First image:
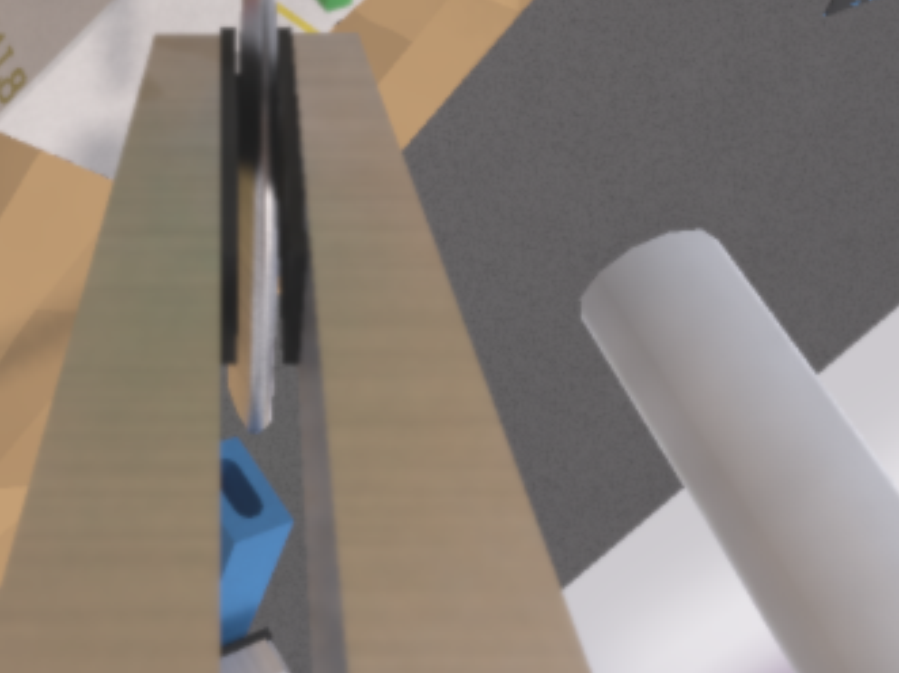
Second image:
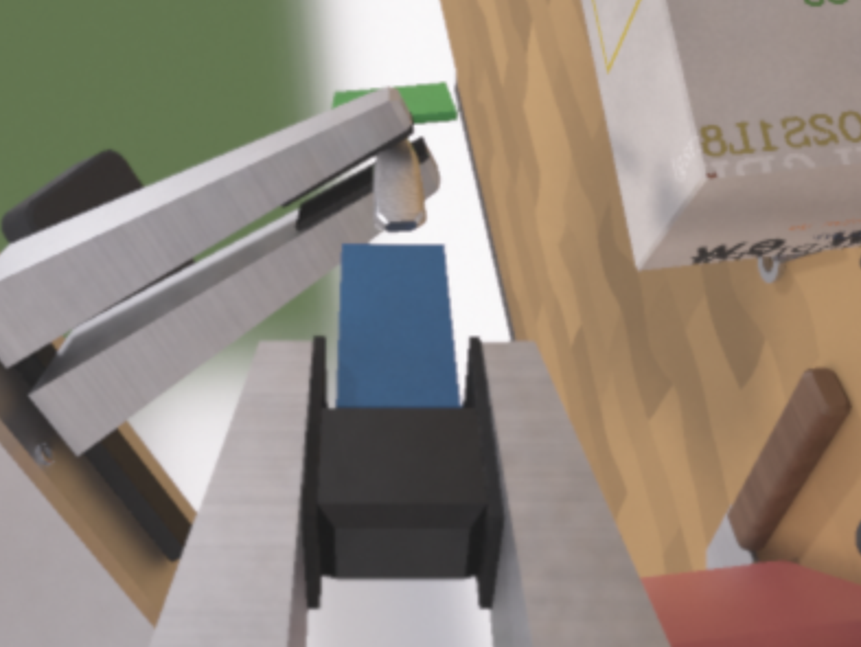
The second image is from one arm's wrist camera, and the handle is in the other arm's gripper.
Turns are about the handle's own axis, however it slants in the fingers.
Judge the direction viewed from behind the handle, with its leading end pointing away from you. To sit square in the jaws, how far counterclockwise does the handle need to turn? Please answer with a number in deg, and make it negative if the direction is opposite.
-24

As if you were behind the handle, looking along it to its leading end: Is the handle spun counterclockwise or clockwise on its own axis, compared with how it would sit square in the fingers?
counterclockwise
